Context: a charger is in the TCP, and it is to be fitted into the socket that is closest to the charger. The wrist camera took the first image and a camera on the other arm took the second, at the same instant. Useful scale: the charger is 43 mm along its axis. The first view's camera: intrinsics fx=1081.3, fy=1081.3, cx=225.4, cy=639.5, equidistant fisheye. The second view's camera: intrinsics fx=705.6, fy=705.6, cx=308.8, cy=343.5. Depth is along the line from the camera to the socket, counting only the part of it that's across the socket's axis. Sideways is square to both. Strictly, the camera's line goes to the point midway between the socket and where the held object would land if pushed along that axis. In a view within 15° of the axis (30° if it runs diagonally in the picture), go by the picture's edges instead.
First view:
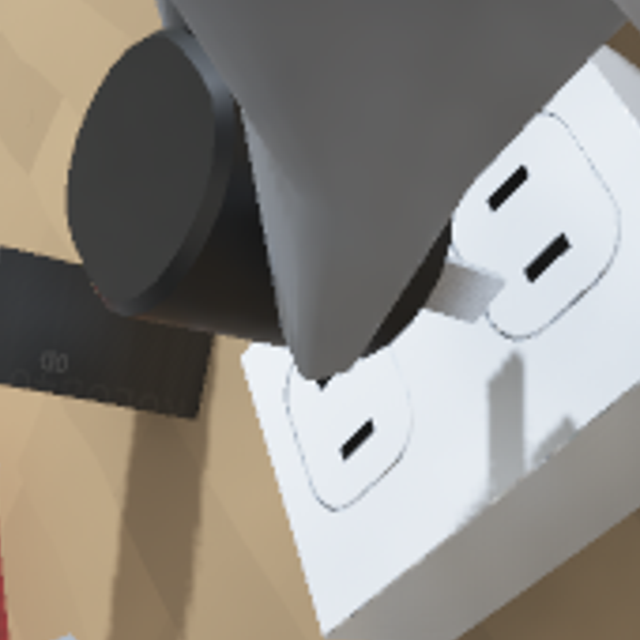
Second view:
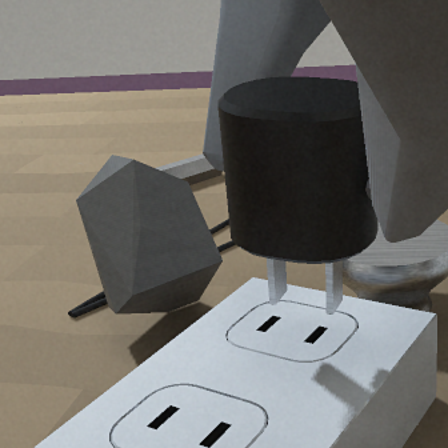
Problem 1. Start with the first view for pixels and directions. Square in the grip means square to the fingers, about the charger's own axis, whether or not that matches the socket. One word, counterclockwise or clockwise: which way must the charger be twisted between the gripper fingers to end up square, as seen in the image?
clockwise
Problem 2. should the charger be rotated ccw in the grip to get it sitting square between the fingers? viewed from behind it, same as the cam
no
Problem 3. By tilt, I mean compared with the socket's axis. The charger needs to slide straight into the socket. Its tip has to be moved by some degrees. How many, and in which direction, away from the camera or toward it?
3 degrees, toward the camera.
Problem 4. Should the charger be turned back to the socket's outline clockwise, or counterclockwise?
clockwise
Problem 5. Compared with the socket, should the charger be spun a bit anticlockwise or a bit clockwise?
clockwise
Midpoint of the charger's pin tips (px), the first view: (461, 265)
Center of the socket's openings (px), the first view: (526, 221)
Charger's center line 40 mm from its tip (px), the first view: (162, 172)
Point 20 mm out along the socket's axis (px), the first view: (408, 167)
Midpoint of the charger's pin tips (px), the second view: (306, 303)
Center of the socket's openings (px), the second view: (292, 329)
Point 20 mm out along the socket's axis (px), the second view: (283, 249)
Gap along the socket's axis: 10.9 mm
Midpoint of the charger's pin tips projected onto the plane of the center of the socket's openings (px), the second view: (310, 346)
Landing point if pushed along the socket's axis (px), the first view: (524, 291)
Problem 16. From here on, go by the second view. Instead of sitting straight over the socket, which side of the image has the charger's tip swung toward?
Left
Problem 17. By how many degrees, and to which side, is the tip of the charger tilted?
3° to the left
